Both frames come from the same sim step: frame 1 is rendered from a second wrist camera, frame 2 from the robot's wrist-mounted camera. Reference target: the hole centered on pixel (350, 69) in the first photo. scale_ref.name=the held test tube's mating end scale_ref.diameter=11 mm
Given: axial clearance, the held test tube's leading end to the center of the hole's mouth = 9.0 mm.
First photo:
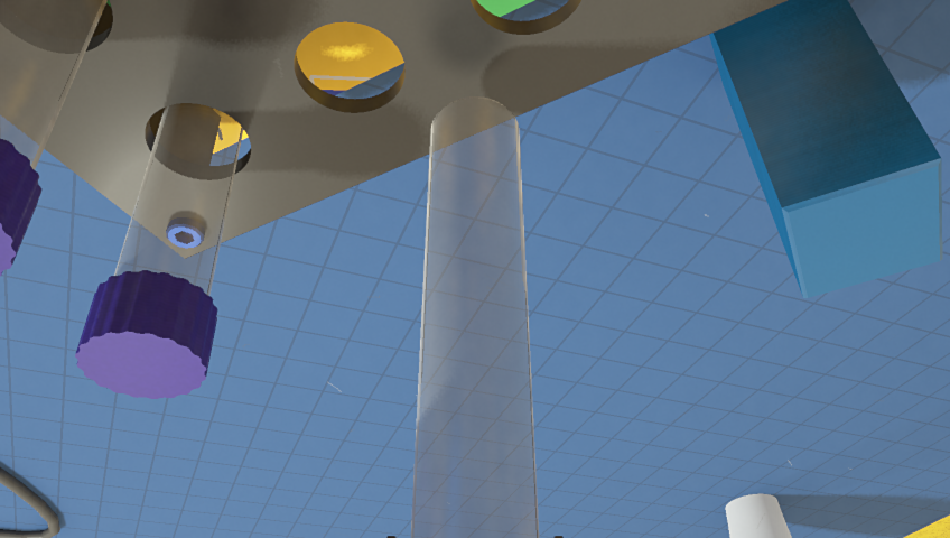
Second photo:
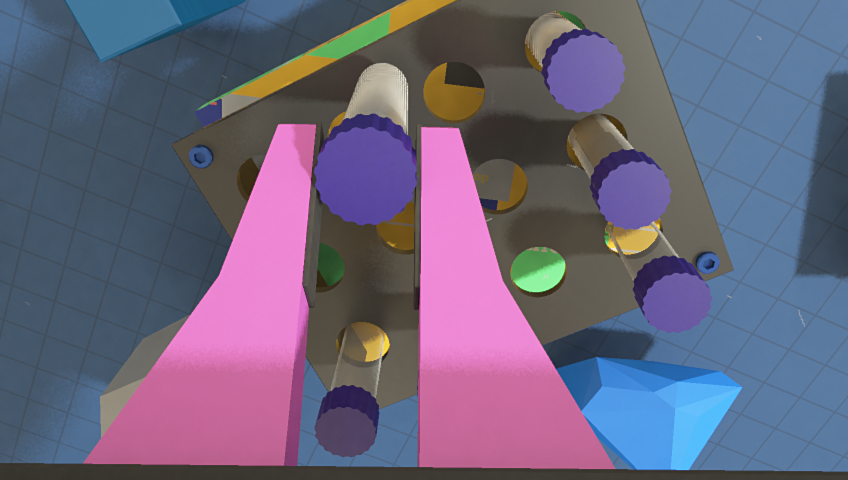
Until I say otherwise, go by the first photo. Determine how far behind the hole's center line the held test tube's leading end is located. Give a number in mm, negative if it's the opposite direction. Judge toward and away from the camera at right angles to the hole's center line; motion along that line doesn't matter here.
1.4
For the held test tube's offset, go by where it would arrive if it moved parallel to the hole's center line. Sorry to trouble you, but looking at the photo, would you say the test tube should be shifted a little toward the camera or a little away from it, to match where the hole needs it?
toward
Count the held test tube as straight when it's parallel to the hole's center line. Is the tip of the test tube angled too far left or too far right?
Too far right
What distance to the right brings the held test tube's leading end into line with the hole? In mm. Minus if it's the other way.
-15.8
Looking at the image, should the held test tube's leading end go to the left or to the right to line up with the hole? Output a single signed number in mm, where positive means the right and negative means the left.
-15.8
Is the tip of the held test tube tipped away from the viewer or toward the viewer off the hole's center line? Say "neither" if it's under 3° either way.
neither
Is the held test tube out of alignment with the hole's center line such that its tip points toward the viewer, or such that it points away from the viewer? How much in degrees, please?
Toward, 1°
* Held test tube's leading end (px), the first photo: (475, 127)
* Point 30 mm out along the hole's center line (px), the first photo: (335, 246)
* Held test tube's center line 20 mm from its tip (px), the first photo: (475, 251)
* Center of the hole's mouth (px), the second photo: (454, 93)
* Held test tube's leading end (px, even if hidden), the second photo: (382, 87)
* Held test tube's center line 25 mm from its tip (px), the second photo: (378, 112)
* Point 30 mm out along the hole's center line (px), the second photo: (455, 125)
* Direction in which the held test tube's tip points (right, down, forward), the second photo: [-0.02, -0.38, 0.93]
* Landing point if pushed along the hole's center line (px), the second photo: (385, 80)
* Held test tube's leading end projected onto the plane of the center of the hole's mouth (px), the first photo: (471, 82)
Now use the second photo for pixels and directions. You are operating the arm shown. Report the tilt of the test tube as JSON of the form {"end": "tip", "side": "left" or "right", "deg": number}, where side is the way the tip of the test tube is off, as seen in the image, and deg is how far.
{"end": "tip", "side": "left", "deg": 3}
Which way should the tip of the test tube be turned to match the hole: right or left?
Right
